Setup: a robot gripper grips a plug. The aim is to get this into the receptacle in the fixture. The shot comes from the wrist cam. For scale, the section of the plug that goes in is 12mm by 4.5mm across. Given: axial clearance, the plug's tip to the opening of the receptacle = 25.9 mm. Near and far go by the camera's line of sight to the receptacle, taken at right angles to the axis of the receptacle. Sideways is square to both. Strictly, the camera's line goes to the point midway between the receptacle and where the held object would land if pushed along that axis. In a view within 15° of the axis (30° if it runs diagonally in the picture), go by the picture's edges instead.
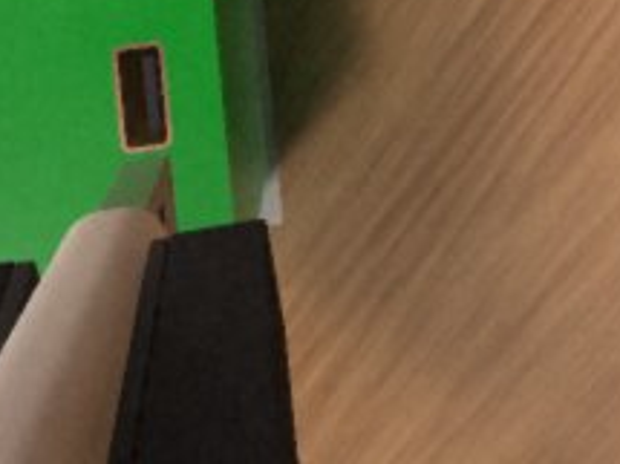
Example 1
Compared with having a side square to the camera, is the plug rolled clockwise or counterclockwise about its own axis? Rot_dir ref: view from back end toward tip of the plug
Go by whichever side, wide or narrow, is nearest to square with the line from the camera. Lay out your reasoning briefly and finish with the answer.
Across its tip, its midline runs from (129, 219) to (176, 211)
Square to the camera, that would run from (130, 208) to (175, 221)
So it's rolled about 27° counterclockwise
So: Counterclockwise
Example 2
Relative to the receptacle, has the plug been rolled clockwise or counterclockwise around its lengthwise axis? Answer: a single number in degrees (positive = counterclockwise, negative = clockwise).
1
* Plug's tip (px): (153, 215)
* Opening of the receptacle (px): (142, 97)
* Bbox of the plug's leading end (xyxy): [122, 152, 183, 278]
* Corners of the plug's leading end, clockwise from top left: (122, 159), (170, 152), (183, 269), (135, 278)
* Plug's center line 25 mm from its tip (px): (76, 408)
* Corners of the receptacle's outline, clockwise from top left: (116, 50), (158, 45), (168, 142), (126, 148)
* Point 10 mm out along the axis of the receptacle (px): (122, 131)
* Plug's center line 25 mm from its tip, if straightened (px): (76, 404)
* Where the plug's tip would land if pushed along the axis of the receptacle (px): (196, 108)
